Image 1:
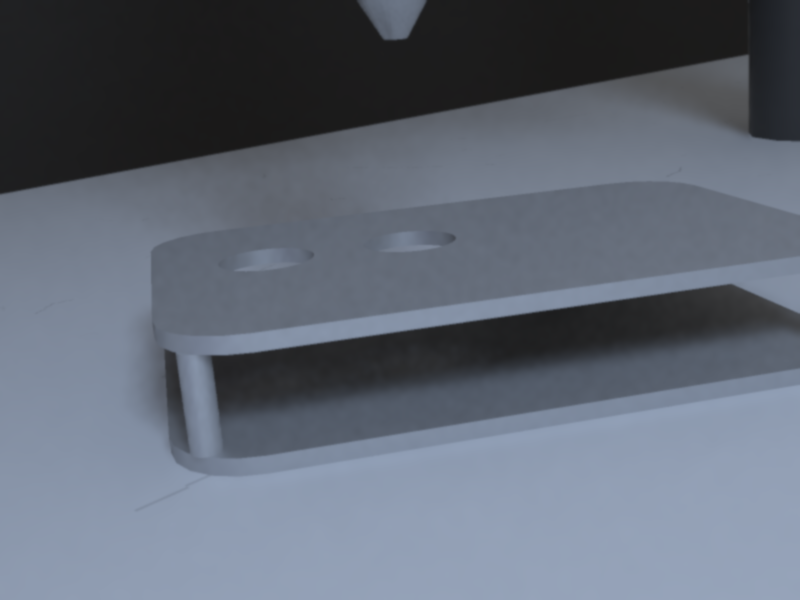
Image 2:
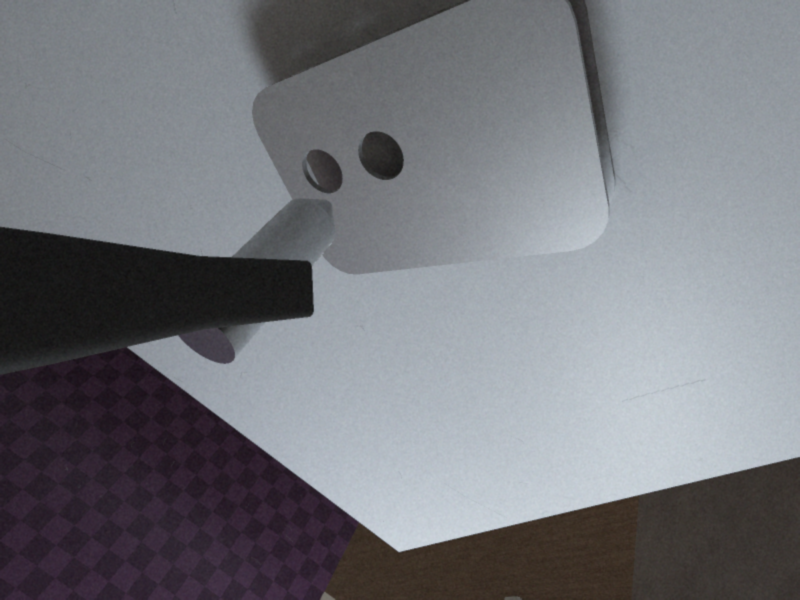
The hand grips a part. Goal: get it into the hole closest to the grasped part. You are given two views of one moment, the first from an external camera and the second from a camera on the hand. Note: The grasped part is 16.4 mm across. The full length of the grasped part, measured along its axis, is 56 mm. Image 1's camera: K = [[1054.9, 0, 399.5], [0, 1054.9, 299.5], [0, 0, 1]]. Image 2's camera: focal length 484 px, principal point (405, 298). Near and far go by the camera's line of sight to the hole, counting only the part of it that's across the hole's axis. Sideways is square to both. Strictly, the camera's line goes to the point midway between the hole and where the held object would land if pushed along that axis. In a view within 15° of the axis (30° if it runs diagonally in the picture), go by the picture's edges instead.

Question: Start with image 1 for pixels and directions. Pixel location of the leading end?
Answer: (395, 38)

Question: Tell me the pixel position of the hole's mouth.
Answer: (409, 241)

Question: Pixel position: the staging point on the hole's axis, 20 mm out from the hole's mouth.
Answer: (401, 136)

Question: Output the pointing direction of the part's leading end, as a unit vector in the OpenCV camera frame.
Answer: [0.06, 0.95, 0.32]

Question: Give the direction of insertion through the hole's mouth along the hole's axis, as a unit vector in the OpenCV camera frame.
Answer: [0.08, 0.96, 0.27]

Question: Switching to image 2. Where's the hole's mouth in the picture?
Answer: (380, 156)

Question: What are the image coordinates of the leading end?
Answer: (326, 205)

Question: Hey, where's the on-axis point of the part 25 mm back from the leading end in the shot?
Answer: (280, 254)

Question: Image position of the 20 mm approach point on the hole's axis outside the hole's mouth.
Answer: (353, 180)

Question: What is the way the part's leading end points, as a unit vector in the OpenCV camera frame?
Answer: [0.37, -0.64, 0.67]

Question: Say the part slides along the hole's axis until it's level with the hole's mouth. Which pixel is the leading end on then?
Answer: (381, 155)

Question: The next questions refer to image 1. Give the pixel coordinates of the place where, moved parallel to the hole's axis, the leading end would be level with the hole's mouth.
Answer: (411, 240)

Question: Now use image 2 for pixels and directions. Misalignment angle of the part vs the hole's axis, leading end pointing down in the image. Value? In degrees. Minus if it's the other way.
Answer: -3.2

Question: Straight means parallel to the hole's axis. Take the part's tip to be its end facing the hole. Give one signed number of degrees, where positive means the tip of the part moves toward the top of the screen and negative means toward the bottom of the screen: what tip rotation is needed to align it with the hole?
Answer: -3.2
